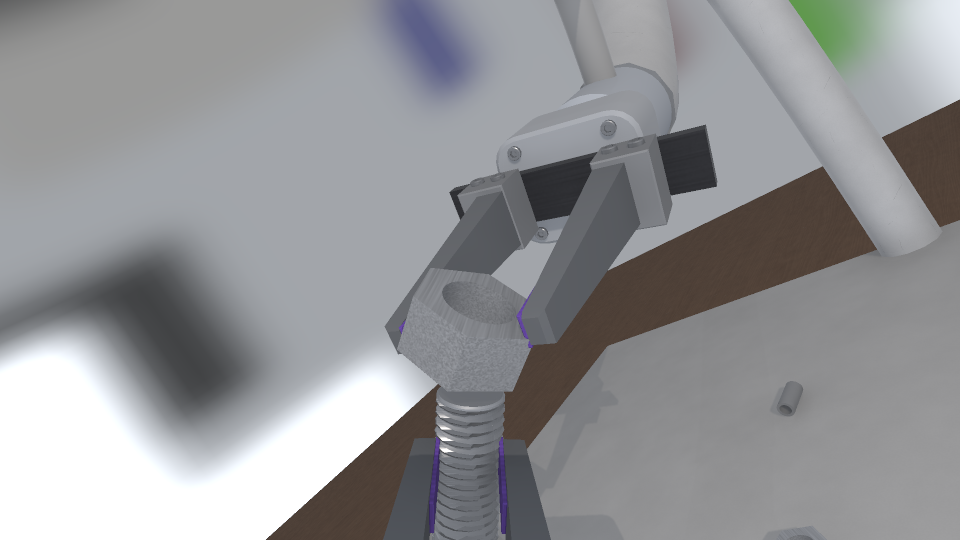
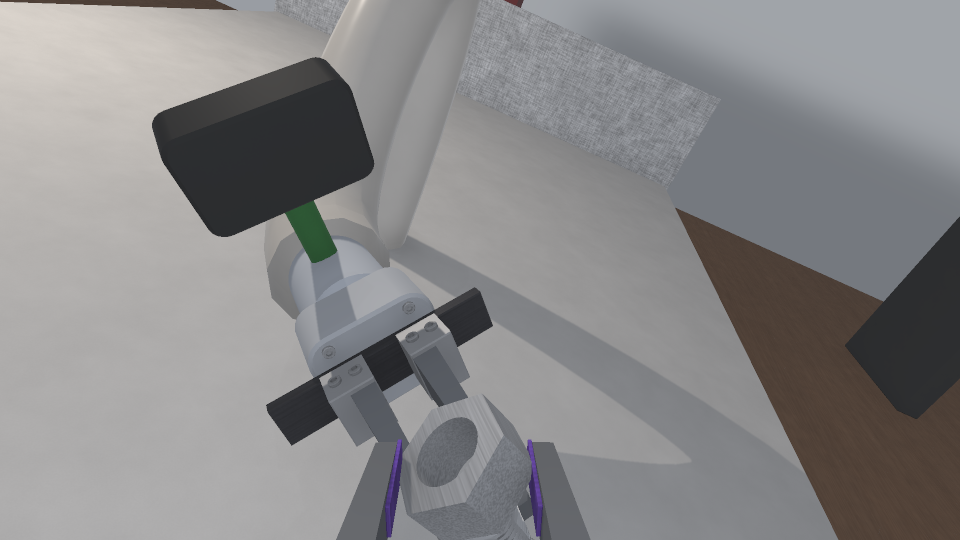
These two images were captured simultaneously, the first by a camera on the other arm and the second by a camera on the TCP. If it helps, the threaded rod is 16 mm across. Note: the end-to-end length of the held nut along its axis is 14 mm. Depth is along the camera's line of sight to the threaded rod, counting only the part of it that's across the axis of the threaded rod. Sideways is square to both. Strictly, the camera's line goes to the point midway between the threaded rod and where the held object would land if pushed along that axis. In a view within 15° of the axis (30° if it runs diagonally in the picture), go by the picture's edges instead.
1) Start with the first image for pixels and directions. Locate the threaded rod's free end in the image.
(470, 391)
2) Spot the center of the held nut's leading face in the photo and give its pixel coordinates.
(460, 352)
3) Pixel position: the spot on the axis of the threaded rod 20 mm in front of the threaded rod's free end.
(474, 306)
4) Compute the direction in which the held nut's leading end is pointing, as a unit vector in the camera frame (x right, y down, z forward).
[-0.31, 0.86, 0.40]
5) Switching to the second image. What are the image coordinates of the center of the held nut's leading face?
(481, 481)
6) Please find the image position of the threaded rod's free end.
(481, 506)
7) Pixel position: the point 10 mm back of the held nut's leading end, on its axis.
(456, 459)
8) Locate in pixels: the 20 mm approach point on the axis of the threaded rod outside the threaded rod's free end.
(458, 461)
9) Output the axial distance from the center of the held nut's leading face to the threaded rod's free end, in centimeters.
0.90
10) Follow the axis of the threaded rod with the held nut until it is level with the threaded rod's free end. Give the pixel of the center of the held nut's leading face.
(491, 500)
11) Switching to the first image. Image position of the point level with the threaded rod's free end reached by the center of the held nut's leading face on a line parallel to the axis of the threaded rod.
(459, 391)
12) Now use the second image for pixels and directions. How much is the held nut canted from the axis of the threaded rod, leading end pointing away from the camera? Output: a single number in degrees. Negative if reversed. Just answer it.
-12
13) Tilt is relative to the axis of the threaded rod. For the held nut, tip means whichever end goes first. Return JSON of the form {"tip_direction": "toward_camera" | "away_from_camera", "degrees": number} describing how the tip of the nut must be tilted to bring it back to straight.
{"tip_direction": "away_from_camera", "degrees": 12}
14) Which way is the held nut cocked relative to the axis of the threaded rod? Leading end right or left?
Right
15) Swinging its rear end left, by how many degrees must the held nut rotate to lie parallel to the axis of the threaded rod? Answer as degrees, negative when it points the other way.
-17
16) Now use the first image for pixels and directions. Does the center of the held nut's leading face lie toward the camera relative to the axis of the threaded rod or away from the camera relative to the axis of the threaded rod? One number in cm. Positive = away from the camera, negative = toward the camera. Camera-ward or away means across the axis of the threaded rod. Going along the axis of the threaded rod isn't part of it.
0.03
